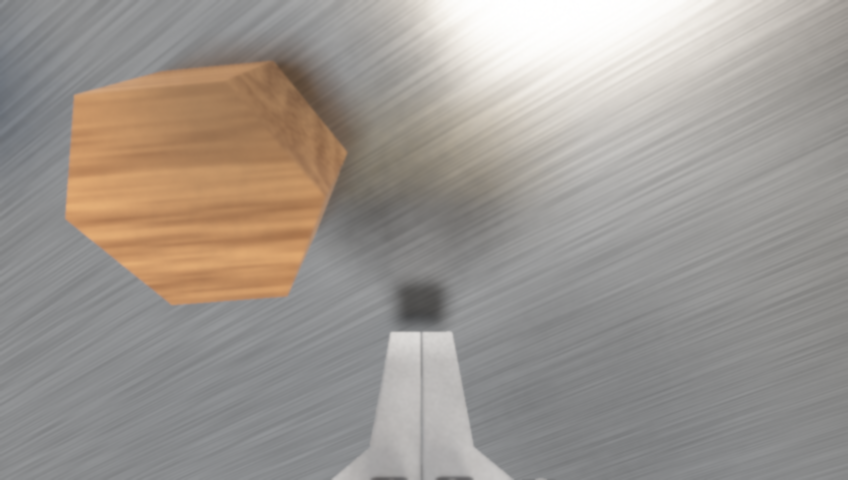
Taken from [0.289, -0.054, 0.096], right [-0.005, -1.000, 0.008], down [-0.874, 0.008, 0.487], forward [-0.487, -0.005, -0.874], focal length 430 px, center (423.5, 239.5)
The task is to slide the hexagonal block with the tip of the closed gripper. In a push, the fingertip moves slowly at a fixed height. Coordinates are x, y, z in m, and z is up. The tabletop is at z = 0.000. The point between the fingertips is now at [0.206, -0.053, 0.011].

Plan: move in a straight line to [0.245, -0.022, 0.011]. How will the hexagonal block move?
It slides along with almost no turn.
